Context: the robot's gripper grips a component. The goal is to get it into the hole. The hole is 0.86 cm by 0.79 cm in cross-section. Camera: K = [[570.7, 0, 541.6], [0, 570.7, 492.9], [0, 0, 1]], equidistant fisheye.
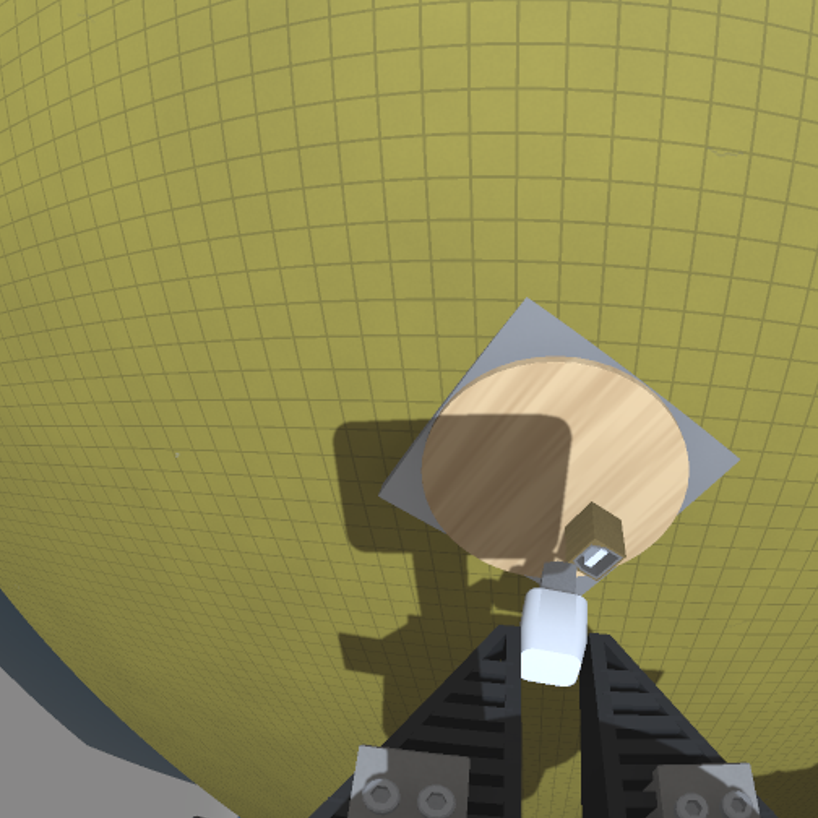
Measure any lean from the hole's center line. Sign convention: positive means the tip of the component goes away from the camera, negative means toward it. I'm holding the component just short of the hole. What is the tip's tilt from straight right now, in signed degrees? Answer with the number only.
9.3
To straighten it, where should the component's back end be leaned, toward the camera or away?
It should be leaned away from the camera.
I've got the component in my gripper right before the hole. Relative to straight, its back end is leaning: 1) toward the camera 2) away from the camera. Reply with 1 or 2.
1
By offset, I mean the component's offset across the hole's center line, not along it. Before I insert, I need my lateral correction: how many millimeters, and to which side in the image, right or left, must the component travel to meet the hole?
9.3 mm, right
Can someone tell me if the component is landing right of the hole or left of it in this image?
It's landing left of it.
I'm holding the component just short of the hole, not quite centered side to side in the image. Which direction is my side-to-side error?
Leftward.
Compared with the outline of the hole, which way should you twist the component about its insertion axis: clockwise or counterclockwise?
Twist it clockwise.
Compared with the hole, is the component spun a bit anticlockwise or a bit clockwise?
anticlockwise
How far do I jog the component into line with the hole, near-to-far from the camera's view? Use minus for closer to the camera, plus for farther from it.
+5.6 mm
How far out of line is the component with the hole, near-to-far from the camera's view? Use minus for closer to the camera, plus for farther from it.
-5.6 mm
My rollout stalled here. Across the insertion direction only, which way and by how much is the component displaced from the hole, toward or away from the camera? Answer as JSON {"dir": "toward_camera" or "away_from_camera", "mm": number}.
{"dir": "toward_camera", "mm": 5.6}
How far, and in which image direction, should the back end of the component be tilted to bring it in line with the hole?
3.1° to the right
